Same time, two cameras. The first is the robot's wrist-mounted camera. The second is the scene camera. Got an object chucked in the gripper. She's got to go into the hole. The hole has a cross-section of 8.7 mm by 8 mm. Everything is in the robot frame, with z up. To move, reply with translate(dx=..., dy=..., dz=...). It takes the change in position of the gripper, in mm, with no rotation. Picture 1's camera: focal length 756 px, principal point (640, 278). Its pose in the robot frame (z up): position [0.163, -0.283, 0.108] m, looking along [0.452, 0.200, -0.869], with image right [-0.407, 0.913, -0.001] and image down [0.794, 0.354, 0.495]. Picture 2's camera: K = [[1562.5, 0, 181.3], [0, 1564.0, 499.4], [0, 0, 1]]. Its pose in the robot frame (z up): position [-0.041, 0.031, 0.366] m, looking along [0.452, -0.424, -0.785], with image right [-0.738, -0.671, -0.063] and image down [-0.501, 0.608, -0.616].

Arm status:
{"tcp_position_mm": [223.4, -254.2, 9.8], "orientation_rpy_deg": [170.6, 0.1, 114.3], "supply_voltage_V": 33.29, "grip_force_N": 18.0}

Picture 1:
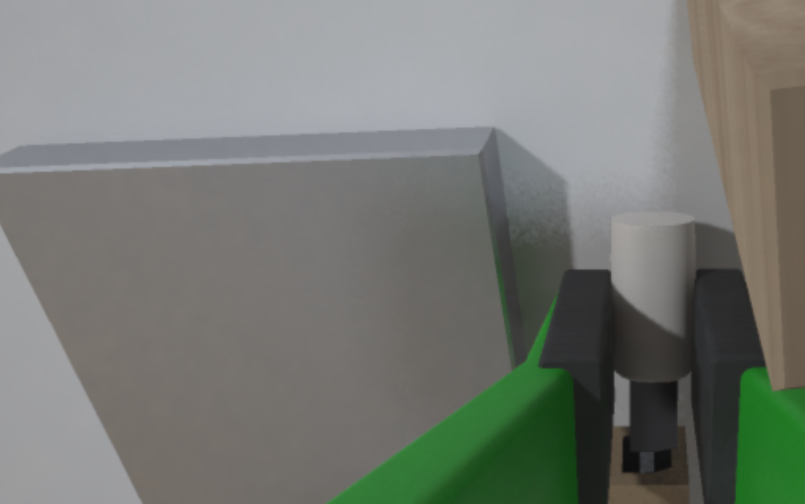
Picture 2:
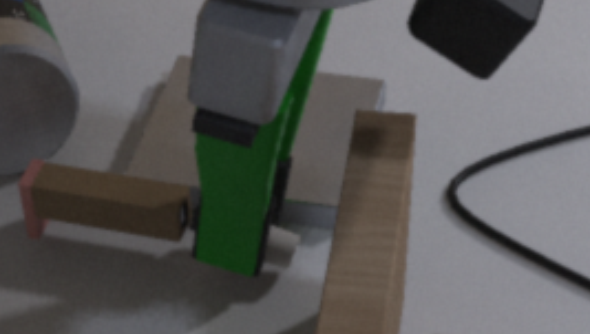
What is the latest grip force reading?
18.0 N
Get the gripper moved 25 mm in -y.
translate(dx=0.0, dy=-25.0, dz=0.0)
